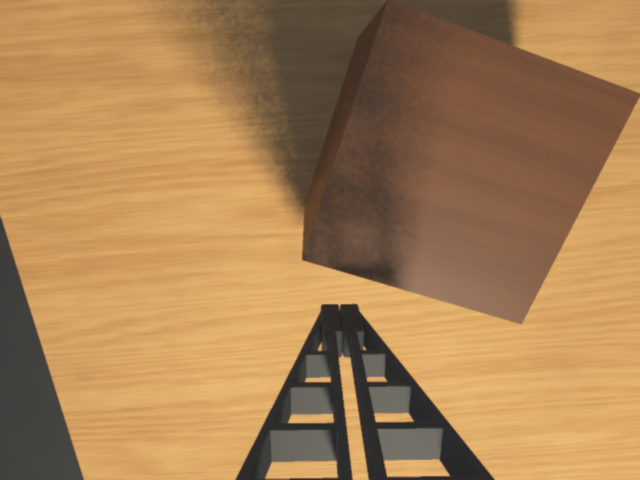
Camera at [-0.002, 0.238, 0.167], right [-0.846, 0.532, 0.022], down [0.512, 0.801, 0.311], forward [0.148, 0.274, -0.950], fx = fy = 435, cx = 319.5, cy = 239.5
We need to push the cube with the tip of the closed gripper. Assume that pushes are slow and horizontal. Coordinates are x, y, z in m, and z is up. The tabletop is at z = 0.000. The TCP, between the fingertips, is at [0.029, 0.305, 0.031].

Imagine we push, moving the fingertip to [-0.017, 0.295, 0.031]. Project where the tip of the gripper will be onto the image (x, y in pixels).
[442, 226]

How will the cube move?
It slides, and turns counterclockwise by about 20° (seen from above).

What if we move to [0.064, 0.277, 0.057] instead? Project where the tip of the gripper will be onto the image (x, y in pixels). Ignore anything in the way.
[191, 346]

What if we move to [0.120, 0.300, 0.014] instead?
[141, 394]

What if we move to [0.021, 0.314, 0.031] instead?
[372, 324]

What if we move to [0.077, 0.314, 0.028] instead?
[242, 393]
